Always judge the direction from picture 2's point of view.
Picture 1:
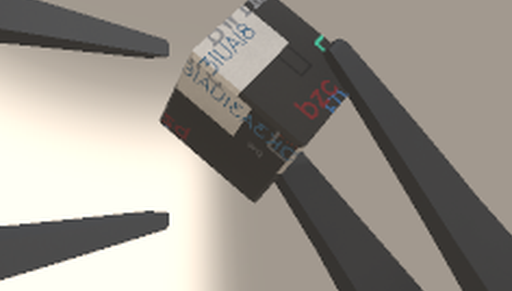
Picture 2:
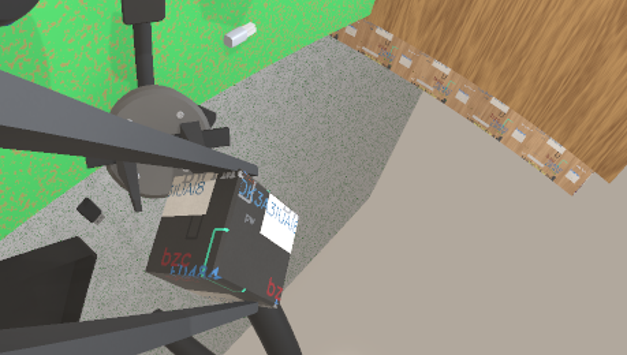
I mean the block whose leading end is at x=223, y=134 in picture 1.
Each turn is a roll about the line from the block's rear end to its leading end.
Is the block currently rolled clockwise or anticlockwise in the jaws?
clockwise
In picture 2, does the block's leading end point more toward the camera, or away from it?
away
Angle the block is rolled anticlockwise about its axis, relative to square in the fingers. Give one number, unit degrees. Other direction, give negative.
-22
